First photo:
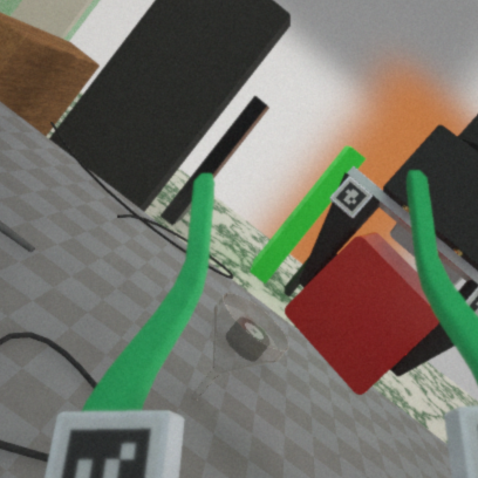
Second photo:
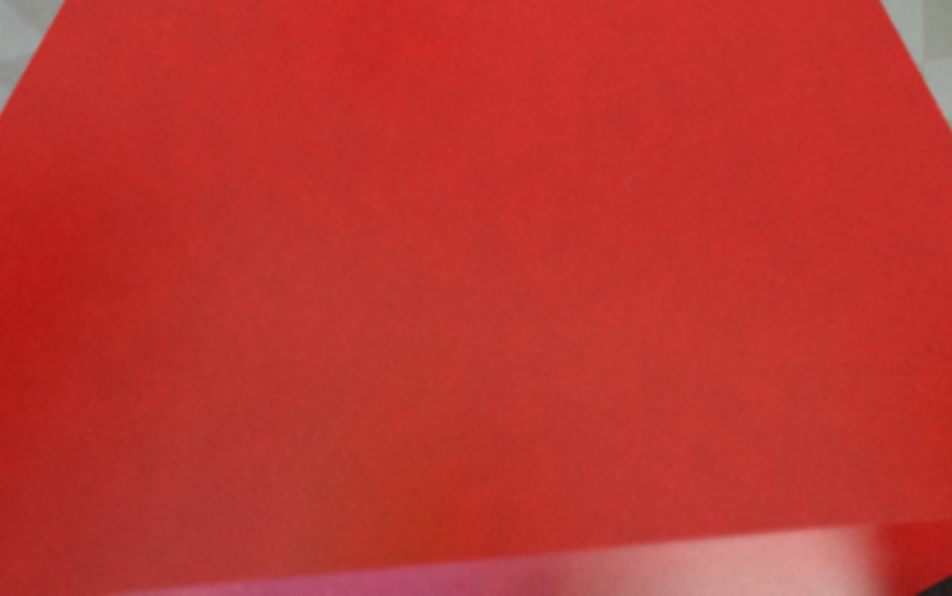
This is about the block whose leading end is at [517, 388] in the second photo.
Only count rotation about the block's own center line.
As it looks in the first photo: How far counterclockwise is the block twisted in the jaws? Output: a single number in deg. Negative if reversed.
-5
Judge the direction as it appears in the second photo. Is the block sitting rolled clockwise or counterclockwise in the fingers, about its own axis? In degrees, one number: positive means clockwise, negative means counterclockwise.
-5
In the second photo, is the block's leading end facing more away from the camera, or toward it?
Away
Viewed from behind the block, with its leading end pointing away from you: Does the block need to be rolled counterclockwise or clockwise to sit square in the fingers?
Clockwise
